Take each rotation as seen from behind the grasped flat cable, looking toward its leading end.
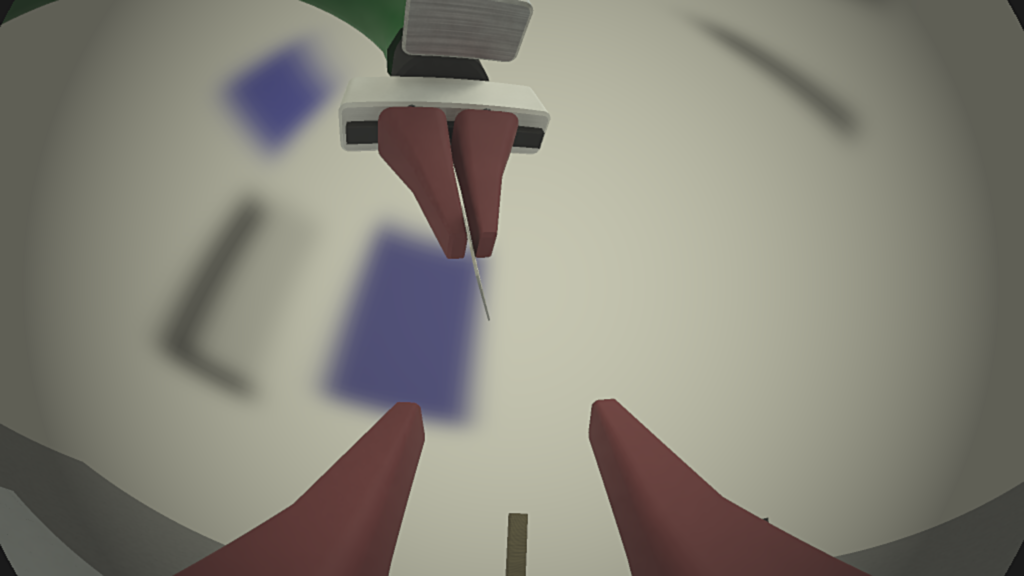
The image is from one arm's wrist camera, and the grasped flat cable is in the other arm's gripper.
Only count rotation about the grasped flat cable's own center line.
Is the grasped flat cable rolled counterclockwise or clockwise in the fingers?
clockwise
